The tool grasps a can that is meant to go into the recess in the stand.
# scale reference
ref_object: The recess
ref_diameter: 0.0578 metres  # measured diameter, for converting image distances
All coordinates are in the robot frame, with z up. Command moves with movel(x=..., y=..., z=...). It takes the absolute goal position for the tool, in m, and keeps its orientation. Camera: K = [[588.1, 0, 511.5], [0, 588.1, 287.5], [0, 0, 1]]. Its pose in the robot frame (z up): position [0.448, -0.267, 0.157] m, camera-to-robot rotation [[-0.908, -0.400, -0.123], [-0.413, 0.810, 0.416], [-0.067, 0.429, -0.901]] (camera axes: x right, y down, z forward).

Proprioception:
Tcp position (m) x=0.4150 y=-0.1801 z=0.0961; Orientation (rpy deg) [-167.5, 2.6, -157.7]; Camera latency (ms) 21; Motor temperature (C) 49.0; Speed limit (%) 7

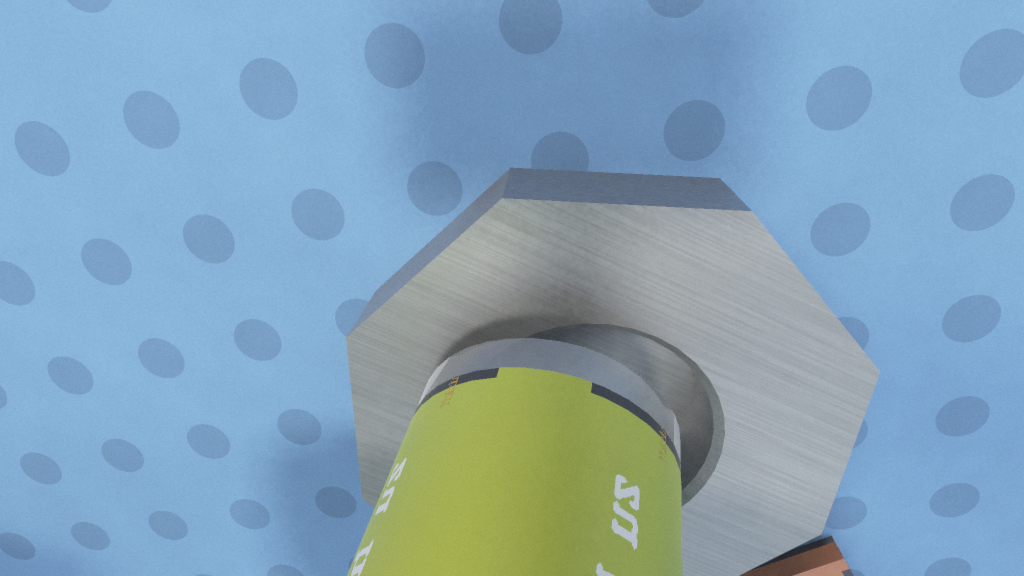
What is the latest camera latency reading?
21 ms
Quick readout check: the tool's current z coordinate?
0.0961
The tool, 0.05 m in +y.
movel(x=0.4150, y=-0.1301, z=0.0961)
